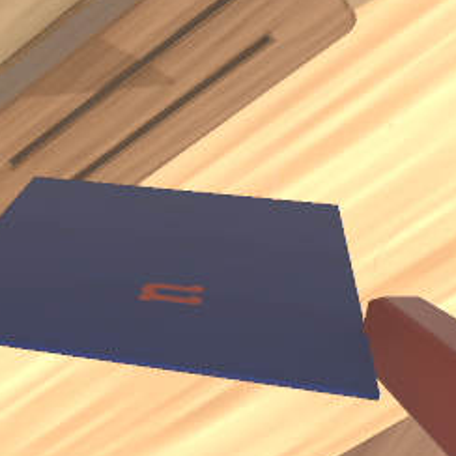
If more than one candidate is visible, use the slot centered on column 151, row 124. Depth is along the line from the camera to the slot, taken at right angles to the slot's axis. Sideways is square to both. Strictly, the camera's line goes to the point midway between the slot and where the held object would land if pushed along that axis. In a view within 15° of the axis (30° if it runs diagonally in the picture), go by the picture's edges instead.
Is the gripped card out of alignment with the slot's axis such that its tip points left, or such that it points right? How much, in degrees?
right, 9°
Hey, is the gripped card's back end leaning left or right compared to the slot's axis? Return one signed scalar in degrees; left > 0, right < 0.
9
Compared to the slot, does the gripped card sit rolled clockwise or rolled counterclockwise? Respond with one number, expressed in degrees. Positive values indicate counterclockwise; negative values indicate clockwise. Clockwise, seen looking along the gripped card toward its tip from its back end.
-41
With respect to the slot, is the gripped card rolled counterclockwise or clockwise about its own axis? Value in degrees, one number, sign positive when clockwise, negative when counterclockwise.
41
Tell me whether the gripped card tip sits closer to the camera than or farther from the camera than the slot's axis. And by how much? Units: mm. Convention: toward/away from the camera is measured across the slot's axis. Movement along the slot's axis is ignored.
farther, 7.5 mm
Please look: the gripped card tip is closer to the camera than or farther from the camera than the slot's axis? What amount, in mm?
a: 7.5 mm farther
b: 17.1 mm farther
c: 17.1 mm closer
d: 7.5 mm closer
a
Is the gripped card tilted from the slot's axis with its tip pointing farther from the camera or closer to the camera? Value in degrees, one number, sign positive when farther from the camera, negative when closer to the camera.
8
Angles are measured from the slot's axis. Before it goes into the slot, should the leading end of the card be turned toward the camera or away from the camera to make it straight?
toward
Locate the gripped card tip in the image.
(179, 192)
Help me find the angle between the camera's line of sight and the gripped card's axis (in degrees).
14°
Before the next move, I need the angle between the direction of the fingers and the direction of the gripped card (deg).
21°
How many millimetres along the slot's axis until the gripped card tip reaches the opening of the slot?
Unclear when looking along the axis: probably 8 to 32 mm. A side view would help.
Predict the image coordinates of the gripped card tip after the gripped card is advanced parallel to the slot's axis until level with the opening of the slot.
(163, 157)
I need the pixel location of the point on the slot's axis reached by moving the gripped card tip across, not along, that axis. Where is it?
(166, 155)
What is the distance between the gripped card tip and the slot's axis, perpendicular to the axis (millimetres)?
7.5 mm
